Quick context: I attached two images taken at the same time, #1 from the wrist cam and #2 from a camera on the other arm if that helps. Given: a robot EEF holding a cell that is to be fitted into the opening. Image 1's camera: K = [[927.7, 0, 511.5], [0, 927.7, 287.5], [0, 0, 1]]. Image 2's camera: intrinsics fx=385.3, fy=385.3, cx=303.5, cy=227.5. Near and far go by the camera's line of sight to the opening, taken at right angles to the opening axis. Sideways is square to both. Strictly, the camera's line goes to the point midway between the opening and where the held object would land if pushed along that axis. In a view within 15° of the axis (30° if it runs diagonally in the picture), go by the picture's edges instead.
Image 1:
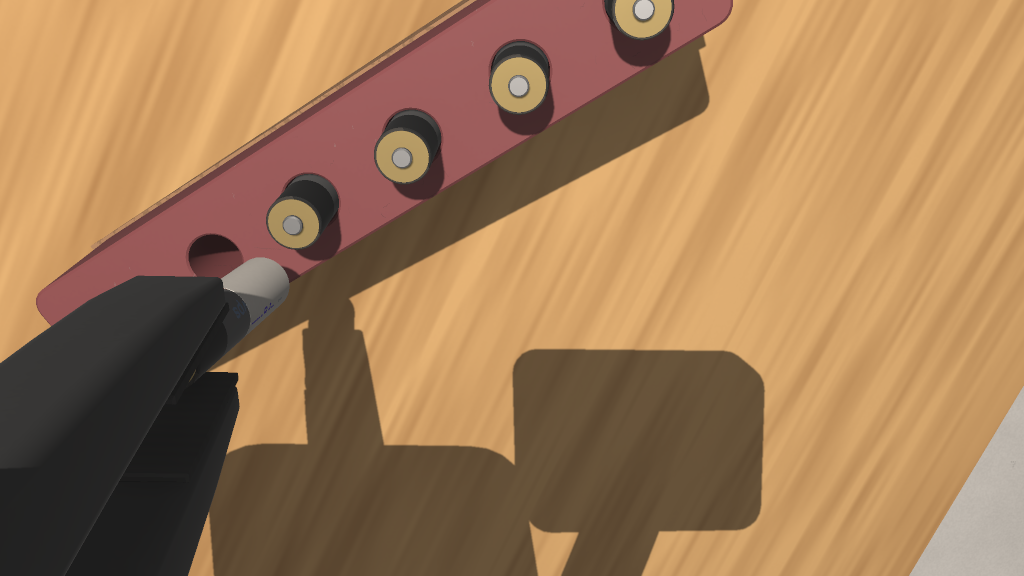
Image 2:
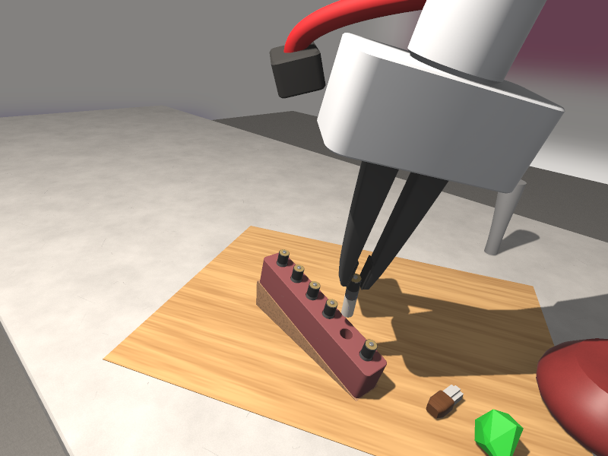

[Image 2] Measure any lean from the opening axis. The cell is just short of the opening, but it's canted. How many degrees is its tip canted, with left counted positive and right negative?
-5°
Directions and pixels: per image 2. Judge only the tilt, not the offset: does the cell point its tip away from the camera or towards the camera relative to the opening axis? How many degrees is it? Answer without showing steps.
Away, 6°
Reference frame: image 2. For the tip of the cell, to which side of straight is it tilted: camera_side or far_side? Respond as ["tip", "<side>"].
["tip", "far_side"]
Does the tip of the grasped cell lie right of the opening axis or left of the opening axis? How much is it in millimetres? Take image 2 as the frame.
Left, 5.8 mm
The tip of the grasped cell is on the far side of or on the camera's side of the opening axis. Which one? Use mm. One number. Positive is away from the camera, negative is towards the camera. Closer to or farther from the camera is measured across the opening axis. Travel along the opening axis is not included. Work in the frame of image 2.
11.8
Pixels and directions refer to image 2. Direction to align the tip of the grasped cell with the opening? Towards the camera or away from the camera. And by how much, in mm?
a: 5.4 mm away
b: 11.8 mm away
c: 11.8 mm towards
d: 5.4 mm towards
c
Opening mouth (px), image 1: x=214, y=261
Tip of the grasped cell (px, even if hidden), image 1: x=263, y=283
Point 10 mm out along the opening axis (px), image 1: x=198, y=279
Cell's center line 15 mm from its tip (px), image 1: x=235, y=305
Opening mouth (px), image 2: x=346, y=333
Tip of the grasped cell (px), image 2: x=347, y=312
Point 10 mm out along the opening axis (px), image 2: x=349, y=326
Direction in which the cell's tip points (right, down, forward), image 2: [-0.07, 0.77, 0.63]
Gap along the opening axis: 11.3 mm
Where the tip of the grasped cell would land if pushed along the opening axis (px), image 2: x=343, y=321
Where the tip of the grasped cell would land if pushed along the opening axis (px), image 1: x=278, y=262
